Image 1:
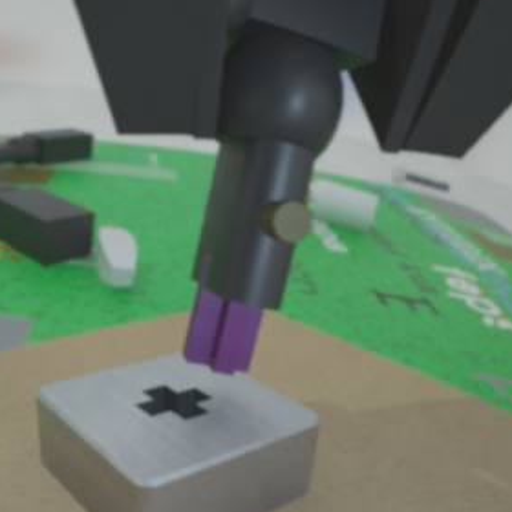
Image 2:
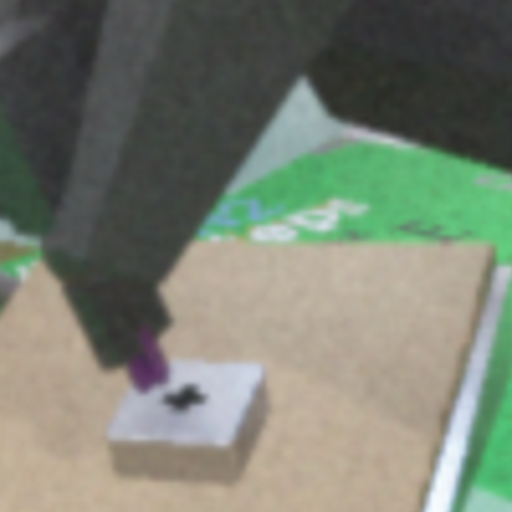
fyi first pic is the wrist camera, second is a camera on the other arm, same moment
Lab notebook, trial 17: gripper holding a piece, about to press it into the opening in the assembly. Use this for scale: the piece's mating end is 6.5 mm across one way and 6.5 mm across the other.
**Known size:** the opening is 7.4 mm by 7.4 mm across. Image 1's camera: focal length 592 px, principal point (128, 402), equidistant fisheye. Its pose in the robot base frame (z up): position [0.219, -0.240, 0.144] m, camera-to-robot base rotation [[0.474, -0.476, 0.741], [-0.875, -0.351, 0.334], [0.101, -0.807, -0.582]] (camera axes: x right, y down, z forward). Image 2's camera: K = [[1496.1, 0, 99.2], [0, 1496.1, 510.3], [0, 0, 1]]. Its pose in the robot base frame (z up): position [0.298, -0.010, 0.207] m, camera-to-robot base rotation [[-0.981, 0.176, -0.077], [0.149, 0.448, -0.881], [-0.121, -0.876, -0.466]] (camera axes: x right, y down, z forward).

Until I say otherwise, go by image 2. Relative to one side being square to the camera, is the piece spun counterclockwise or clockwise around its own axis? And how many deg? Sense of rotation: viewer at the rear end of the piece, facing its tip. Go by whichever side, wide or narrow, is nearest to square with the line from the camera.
Can't tell exactly from this view: probably between 8 deg counterclockwise and 60 deg counterclockwise. I'd look again from closer, or from another side.

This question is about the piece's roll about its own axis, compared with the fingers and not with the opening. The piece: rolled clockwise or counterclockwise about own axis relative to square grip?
Counterclockwise

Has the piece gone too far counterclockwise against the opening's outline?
No

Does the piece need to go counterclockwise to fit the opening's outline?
Yes

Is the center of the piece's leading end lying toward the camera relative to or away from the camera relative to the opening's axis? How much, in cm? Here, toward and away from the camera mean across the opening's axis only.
Away, 0.2 cm

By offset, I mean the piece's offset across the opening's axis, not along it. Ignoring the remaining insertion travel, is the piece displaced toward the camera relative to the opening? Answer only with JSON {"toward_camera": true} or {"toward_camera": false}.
{"toward_camera": false}

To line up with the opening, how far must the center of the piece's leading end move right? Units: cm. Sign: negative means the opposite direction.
+0.4

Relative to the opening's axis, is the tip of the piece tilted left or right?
Right

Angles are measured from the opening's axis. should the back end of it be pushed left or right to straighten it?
right

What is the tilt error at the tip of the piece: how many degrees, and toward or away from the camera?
6° toward the camera
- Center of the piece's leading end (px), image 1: (214, 364)
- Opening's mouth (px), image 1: (174, 401)
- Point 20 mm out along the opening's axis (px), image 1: (179, 191)
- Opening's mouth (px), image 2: (185, 398)
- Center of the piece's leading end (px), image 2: (154, 382)
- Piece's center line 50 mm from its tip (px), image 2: (20, 96)
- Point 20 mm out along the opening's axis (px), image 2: (164, 290)
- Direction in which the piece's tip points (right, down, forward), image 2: [0.40, 0.76, 0.51]
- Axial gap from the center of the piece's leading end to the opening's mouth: 0.3 cm
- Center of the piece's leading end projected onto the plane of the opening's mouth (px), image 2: (157, 396)
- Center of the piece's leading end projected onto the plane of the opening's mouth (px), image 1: (213, 390)
